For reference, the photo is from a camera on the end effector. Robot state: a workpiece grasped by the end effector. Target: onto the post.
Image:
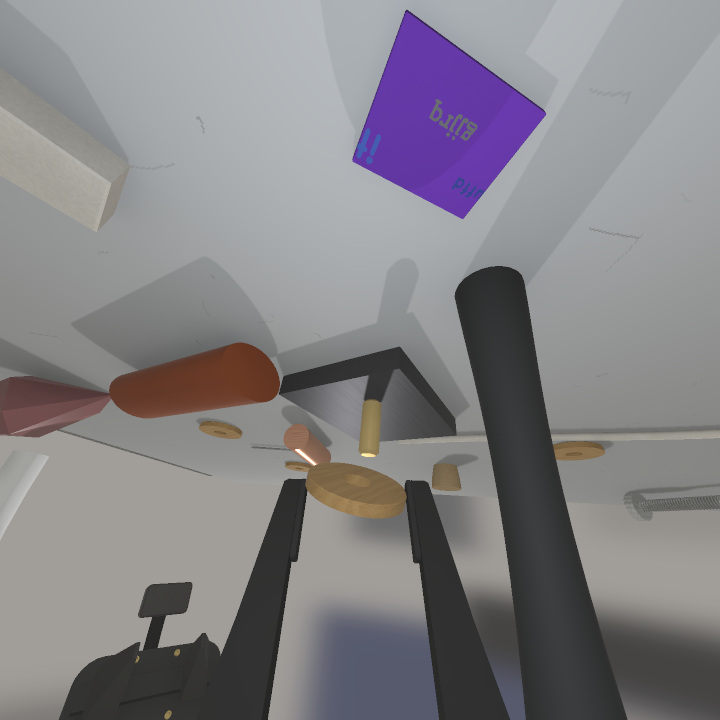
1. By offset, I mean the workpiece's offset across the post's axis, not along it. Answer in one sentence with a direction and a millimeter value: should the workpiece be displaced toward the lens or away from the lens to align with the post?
It should be displaced 28.0 mm away from the lens.
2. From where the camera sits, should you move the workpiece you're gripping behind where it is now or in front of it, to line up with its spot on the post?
Behind
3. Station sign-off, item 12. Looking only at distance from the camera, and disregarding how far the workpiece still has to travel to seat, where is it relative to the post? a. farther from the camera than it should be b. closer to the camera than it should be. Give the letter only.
b
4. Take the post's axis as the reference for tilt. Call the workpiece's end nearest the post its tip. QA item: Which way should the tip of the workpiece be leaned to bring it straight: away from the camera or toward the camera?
The tip should be leaned 28.3° away from the camera.
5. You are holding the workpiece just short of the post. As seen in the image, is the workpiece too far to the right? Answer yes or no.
No
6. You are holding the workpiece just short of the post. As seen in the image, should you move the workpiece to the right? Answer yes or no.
Yes
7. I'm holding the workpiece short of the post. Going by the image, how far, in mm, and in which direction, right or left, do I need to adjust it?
3.8 mm, right
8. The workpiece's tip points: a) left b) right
b
